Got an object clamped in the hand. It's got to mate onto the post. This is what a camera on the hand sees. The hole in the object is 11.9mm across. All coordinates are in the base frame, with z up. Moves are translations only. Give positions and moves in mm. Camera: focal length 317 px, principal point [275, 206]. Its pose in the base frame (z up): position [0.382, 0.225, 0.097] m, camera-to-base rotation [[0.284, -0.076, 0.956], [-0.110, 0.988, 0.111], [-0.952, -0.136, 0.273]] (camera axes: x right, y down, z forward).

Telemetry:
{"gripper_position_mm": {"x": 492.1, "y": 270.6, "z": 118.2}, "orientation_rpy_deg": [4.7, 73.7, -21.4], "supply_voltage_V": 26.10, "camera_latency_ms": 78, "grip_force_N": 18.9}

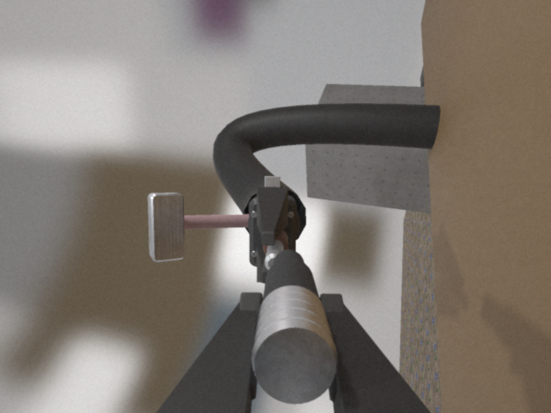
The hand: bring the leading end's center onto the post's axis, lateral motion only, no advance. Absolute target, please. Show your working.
Now at {"x": 492.1, "y": 270.6, "z": 118.2}
Move by {"x": -2.0, "y": 6.4, "z": 7.2}
x: 492.1 - 2.0 = 490.1
y: 270.6 + 6.4 = 277.0
z: 118.2 + 7.2 = 125.4
Final answer: {"x": 490.1, "y": 277.0, "z": 125.4}
